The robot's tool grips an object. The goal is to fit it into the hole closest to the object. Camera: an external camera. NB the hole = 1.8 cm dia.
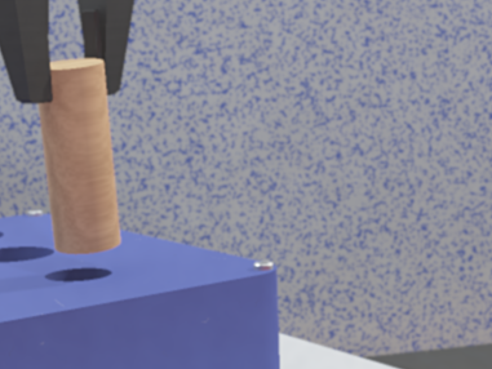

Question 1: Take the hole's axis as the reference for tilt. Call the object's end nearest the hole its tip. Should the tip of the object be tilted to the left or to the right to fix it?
The tip should be tilted to the left.
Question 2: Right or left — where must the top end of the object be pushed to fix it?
It must be pushed to the right.
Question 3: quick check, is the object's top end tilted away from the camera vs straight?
no
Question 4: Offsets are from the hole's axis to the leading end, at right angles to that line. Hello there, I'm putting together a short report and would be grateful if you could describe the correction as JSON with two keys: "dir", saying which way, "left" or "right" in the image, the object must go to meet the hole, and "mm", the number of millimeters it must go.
{"dir": "left", "mm": 2.9}
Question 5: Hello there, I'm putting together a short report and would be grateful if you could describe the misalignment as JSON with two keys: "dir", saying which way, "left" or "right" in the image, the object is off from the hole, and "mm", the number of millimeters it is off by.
{"dir": "right", "mm": 2.9}
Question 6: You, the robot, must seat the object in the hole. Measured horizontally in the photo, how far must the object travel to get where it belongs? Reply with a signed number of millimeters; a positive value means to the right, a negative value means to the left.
-2.9 mm
